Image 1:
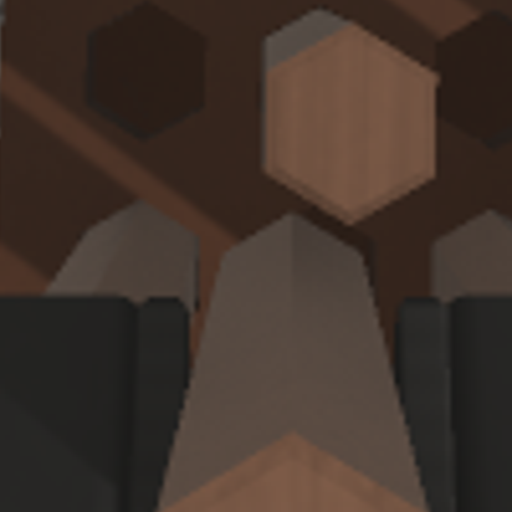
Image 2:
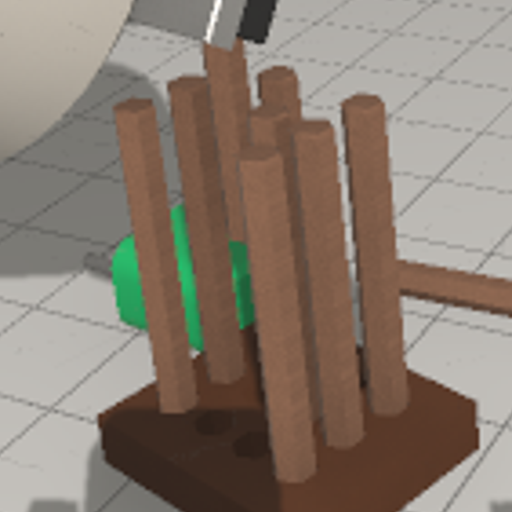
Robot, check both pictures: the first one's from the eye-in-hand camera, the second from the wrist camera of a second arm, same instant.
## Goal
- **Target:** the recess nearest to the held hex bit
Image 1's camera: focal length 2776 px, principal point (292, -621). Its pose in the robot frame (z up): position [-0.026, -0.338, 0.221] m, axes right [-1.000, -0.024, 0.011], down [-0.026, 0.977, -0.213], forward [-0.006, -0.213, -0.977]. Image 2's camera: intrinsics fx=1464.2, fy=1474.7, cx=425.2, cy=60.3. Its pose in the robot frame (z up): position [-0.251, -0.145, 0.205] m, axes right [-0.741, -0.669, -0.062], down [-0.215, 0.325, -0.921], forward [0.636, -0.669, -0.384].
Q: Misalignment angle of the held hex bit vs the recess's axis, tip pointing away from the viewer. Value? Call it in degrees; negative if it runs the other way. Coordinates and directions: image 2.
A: -1
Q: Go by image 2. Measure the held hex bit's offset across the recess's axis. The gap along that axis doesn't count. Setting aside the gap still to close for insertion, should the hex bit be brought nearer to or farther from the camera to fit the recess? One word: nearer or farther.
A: nearer
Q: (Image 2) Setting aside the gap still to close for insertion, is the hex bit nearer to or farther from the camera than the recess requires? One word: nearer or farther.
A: farther
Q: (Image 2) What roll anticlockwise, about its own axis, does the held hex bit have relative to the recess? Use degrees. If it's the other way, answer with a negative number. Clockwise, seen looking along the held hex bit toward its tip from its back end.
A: +1
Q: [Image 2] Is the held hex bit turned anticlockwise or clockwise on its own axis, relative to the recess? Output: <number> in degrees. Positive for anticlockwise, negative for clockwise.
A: +1
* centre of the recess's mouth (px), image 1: (315, 276)
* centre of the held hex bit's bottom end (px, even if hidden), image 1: (292, 294)
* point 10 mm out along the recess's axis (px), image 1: (318, 291)
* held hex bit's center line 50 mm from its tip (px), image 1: (292, 426)
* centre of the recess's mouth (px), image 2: (263, 391)
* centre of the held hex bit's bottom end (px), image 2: (247, 234)
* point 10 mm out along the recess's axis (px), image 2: (258, 353)
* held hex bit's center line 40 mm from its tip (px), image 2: (224, 62)
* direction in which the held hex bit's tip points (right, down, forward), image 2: [0.07, 0.92, 0.38]
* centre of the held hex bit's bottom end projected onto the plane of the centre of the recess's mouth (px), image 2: (265, 382)
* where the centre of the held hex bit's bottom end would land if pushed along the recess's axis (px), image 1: (286, 236)
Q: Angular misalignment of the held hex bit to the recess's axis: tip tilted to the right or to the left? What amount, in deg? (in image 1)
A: right, 1 degree
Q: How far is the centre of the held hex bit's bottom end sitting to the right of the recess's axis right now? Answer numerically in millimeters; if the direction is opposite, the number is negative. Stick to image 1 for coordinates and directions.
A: -2.1
